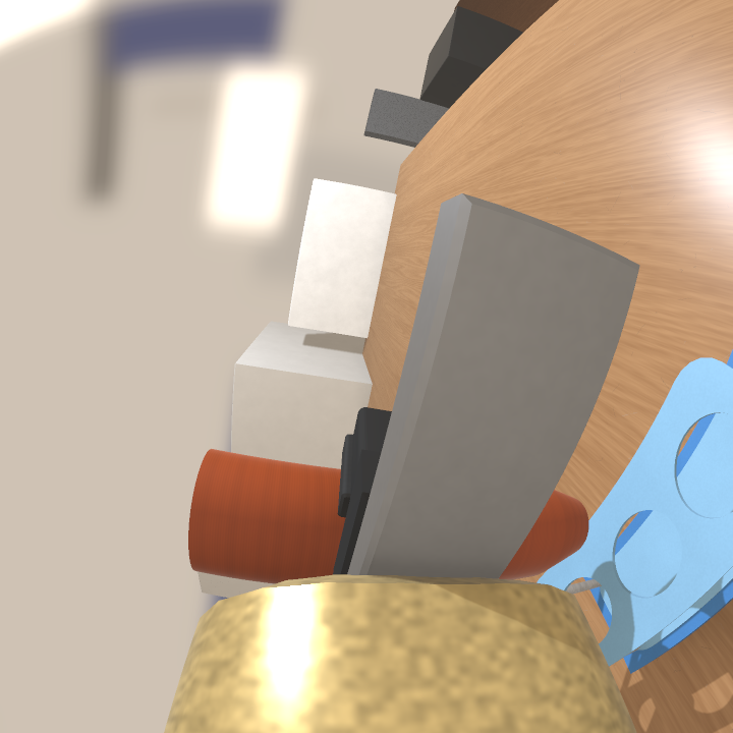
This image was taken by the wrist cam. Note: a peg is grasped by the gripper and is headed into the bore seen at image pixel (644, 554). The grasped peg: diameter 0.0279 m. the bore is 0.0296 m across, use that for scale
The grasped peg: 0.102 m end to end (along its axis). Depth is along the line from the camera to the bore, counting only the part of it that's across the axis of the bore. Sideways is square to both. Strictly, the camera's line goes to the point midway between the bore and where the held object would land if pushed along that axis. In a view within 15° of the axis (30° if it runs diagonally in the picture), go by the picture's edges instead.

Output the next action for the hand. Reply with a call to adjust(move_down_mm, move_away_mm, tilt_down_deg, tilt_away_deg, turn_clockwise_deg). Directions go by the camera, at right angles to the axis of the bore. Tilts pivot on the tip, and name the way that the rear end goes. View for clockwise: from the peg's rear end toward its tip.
adjust(14.6, -12.5, 0, 4, 0)
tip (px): (566,525)
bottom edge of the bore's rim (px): (646,597)
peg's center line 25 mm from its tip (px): (506,531)
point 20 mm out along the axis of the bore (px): (608,565)
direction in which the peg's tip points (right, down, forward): [0.96, 0.17, 0.22]
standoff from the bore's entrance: 24 mm
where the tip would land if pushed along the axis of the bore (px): (613,519)
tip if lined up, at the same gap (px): (598,567)
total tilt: 4°
